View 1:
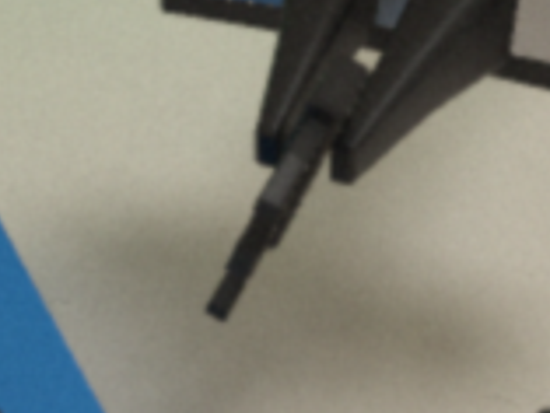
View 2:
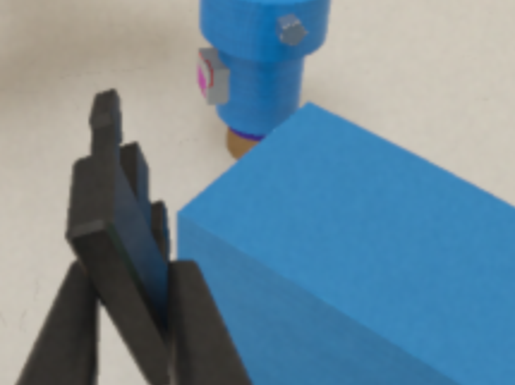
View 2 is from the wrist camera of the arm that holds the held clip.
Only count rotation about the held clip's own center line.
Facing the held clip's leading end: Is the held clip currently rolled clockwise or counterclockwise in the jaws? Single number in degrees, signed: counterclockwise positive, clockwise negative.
-20
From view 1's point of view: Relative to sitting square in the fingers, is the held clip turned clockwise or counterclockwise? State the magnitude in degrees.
Clockwise, 20 deg
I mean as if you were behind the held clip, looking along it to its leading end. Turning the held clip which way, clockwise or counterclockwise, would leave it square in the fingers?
Clockwise
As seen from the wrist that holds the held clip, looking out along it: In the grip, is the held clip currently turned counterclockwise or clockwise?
Counterclockwise
